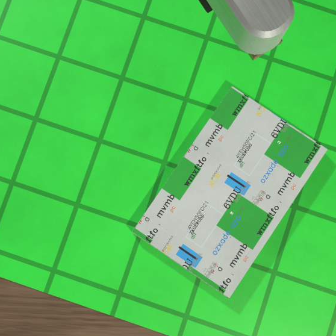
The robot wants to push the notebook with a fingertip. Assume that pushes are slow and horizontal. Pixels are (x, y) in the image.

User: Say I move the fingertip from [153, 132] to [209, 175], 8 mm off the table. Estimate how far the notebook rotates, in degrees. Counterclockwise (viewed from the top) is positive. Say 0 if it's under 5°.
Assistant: 0
